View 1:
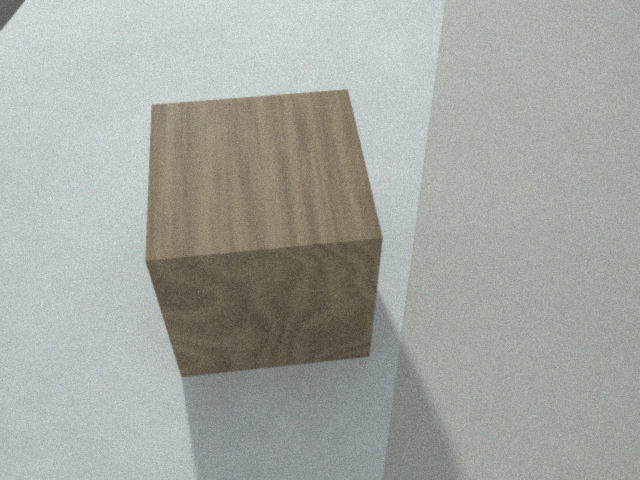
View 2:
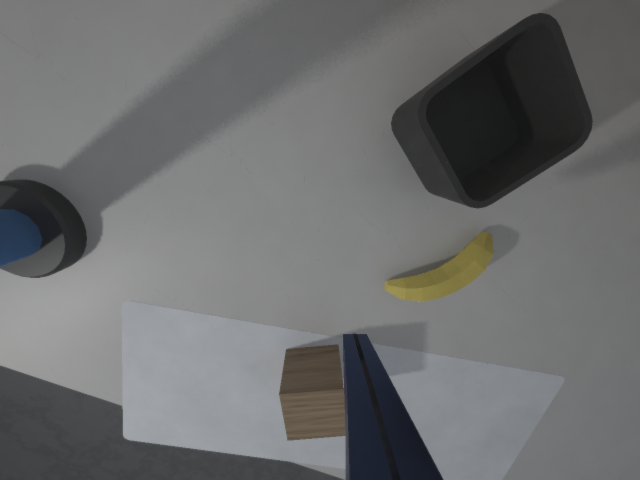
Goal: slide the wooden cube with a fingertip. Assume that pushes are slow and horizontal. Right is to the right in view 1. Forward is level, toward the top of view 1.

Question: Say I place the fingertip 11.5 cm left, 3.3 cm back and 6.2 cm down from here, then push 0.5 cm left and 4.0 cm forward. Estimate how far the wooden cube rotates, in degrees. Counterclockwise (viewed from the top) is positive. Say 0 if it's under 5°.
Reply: 11
